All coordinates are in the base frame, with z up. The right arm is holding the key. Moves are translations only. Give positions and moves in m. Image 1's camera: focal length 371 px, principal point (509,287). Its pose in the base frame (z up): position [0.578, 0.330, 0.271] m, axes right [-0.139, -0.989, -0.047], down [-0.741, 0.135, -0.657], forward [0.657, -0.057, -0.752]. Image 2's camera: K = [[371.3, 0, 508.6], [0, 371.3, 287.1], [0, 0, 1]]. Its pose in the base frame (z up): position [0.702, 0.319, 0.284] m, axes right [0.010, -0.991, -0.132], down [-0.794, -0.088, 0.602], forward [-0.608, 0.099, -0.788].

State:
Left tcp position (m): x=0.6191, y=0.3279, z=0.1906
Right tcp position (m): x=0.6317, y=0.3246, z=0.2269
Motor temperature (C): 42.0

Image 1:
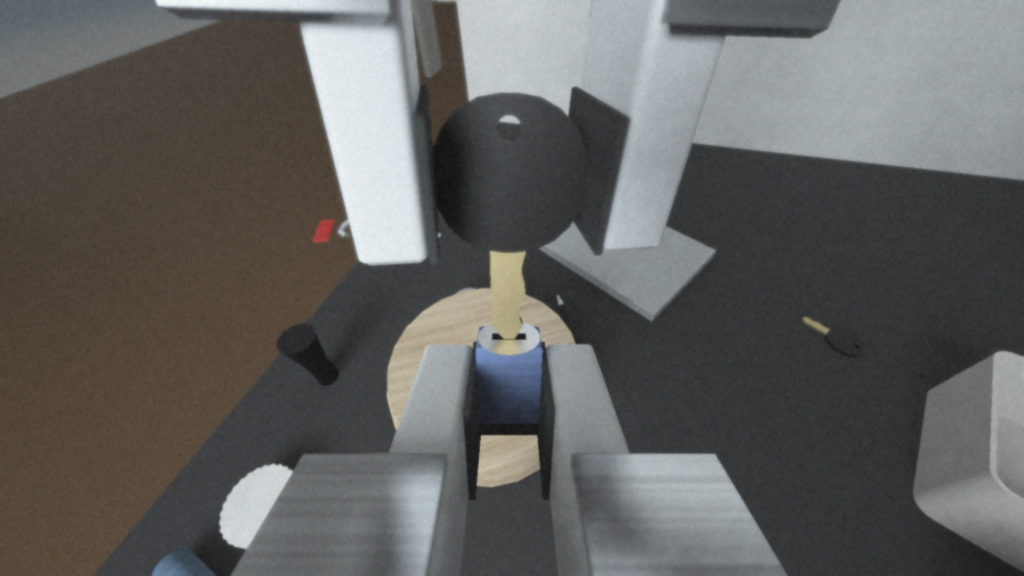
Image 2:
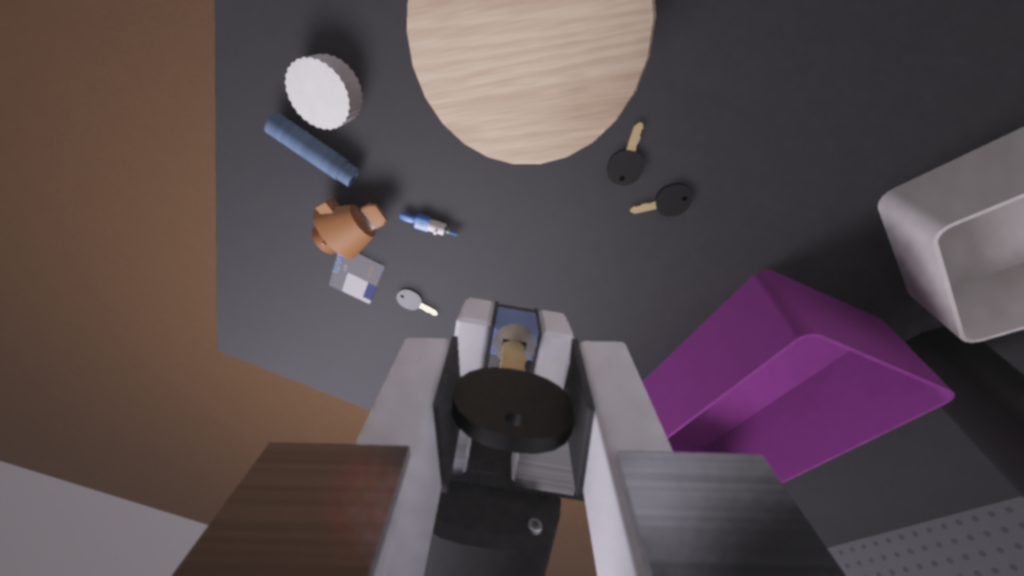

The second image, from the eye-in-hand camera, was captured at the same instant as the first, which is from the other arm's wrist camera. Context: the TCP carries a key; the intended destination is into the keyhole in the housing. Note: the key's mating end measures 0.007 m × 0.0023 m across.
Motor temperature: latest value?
42.0 C

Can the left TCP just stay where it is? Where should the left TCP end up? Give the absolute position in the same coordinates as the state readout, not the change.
x=0.6191, y=0.3279, z=0.1906

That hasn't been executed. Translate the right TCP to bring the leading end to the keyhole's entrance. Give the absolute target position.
x=0.6316, y=0.3246, z=0.2268
